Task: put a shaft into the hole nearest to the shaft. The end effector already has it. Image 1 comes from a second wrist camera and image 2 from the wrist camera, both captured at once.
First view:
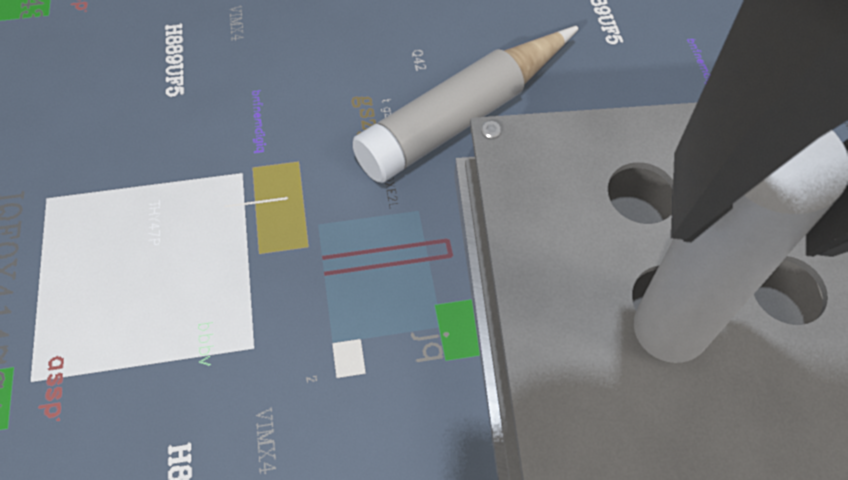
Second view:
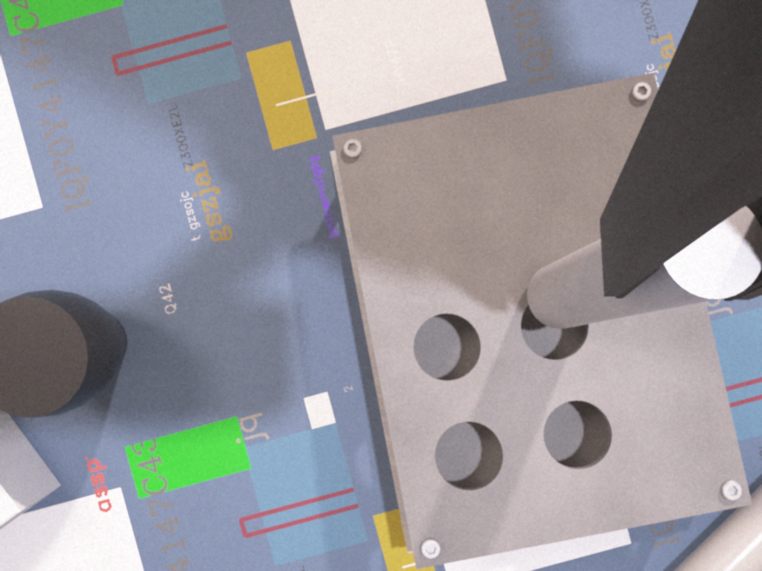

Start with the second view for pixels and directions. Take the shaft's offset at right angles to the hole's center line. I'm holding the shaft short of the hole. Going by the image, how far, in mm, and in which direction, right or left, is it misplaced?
1 mm, right

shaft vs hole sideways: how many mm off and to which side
1 mm, right

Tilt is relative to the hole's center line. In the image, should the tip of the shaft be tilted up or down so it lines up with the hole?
up

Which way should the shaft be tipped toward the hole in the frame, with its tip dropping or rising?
rising

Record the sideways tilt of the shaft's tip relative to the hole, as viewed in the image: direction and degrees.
Left, 5°

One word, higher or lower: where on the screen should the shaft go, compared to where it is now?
lower
